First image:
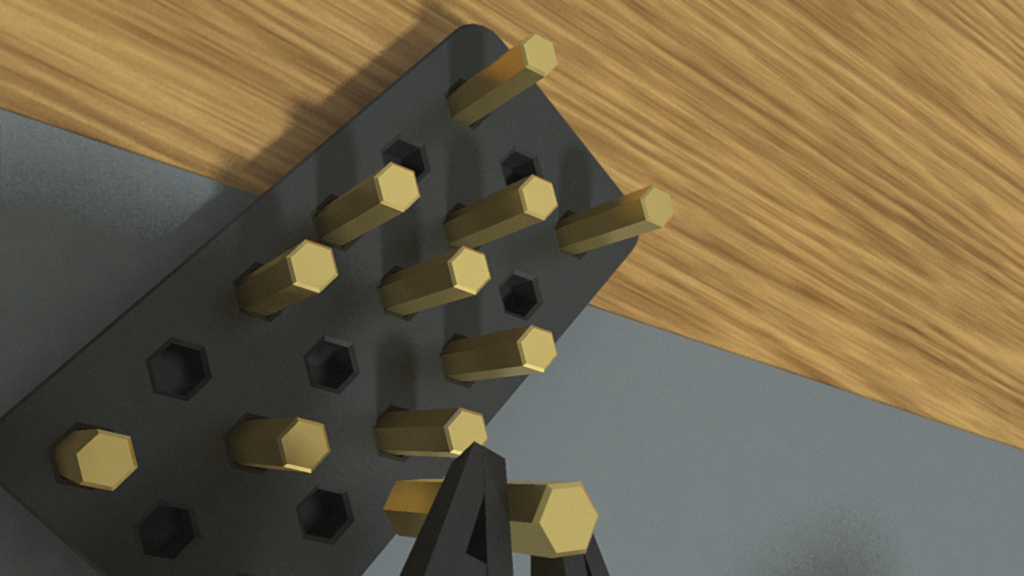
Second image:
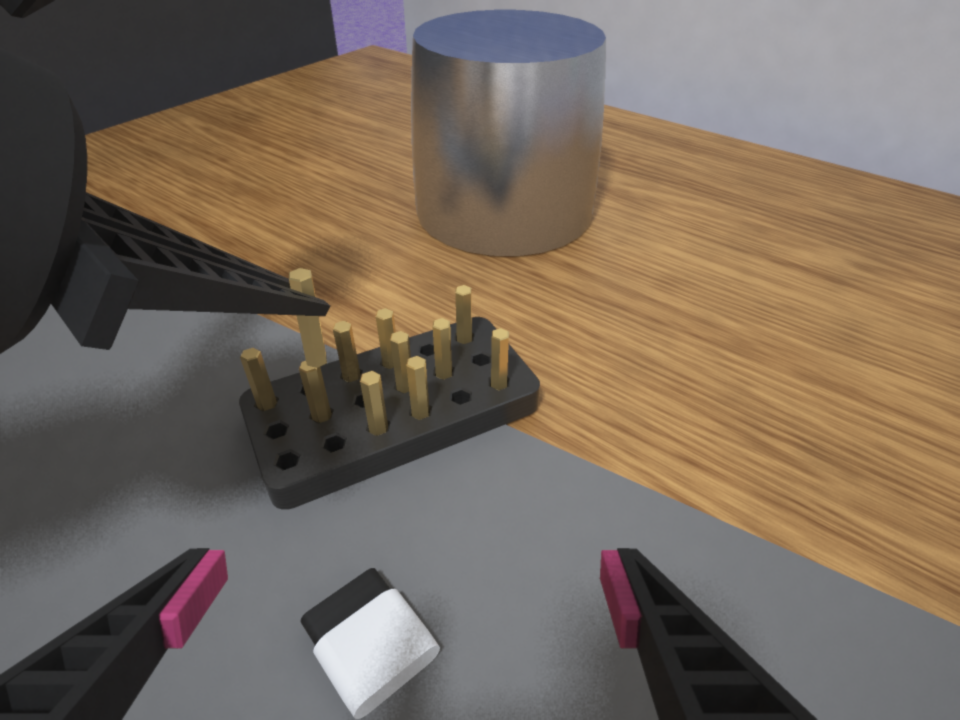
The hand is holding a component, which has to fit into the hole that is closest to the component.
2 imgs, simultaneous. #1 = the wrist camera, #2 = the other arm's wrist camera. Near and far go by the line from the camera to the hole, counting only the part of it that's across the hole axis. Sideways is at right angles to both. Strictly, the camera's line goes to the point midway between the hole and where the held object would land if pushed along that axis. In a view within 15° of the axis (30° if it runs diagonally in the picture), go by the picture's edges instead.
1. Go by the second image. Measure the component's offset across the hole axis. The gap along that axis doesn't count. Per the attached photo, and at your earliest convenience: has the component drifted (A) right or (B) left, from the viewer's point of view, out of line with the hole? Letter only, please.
A

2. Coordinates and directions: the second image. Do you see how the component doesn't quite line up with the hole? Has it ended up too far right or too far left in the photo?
It's ended up too far right.

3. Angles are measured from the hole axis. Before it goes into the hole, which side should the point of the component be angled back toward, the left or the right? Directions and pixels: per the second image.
It should be angled back toward the right.

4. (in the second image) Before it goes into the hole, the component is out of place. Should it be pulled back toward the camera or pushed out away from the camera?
Pulled back

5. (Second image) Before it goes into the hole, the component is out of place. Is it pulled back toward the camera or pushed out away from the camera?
Pushed out

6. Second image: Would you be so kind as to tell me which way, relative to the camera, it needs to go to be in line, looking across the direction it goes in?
Toward the camera

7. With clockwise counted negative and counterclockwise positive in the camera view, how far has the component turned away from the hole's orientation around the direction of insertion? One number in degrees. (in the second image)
+16°

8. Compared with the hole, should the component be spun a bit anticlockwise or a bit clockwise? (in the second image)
clockwise

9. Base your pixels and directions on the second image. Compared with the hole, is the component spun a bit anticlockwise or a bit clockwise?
anticlockwise
